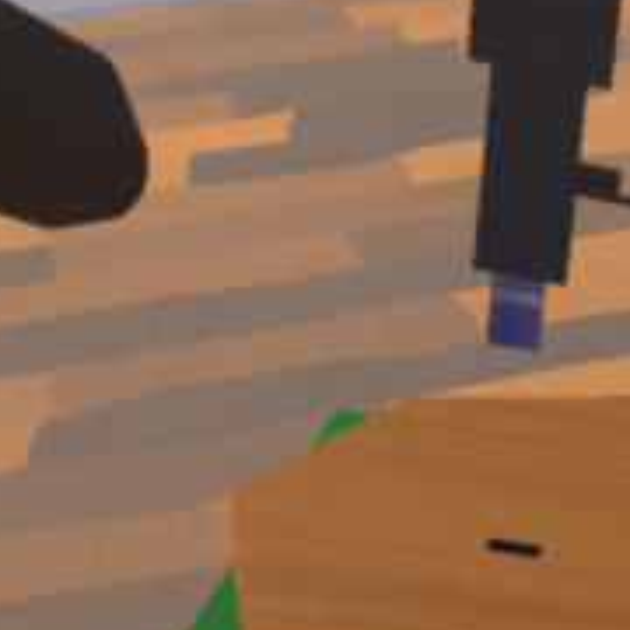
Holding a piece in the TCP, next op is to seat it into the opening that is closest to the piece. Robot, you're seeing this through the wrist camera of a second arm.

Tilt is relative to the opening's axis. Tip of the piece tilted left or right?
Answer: Left

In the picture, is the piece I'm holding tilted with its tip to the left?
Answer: Yes

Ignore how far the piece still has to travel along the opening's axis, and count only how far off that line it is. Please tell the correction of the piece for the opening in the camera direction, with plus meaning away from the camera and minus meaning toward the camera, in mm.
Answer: +2 mm

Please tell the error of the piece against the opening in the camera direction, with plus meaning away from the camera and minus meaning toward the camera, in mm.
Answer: -2 mm

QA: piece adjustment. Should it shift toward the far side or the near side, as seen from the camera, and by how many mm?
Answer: Far side, 2 mm

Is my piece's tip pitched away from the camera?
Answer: No.

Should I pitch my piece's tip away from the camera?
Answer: Yes.
